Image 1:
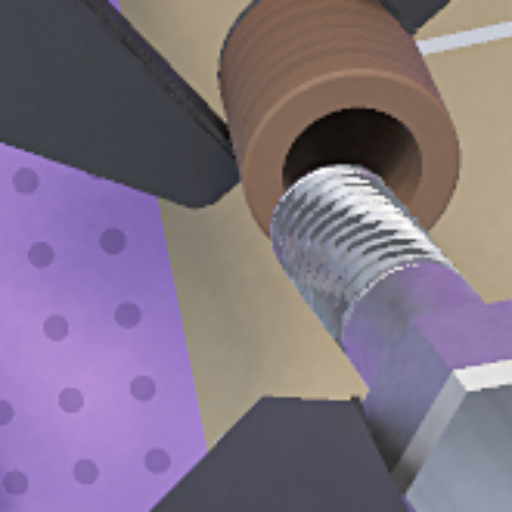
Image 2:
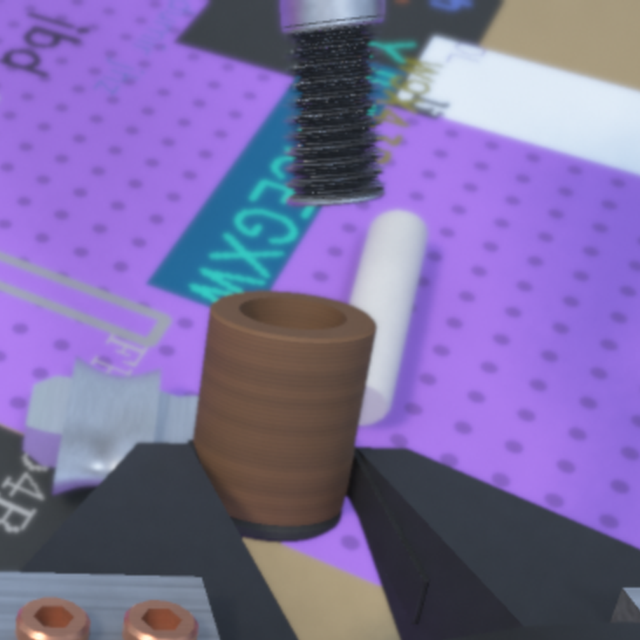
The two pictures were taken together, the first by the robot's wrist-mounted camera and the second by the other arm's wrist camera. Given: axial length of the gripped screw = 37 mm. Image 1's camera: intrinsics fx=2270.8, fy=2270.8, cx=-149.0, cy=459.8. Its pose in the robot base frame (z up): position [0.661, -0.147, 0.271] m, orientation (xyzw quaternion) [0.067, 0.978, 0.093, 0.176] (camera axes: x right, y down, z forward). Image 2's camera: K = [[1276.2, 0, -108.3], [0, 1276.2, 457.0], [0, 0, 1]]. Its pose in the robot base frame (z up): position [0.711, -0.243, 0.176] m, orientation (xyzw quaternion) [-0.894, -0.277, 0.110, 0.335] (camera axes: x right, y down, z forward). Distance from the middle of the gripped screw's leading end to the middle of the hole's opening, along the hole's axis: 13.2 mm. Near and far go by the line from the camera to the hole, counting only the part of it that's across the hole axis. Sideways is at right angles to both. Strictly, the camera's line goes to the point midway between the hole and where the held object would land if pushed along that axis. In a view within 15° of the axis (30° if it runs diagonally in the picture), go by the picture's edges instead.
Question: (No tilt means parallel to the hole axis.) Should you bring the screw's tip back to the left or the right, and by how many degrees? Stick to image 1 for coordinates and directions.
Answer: The right, 10.5°
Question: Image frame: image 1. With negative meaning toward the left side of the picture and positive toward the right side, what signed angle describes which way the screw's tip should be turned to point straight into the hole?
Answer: +10.5°
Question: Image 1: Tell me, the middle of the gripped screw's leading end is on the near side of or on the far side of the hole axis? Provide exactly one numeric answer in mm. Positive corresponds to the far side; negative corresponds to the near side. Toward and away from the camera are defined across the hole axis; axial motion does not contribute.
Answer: -3.0
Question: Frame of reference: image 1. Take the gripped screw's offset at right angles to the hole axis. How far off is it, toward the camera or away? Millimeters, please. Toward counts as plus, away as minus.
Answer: +3.0 mm
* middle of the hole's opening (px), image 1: (352, 172)
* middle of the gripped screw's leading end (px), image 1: (329, 221)
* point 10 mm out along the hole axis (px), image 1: (370, 224)
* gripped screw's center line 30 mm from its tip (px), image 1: (481, 415)
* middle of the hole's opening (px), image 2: (292, 313)
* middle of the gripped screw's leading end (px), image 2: (335, 200)
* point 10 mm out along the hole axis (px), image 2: (306, 222)
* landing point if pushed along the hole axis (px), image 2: (314, 324)
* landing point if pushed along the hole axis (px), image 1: (308, 152)
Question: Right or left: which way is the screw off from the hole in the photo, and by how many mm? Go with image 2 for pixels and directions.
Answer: Right, 2.4 mm
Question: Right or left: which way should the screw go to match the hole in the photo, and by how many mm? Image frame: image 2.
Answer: Left, 2.4 mm
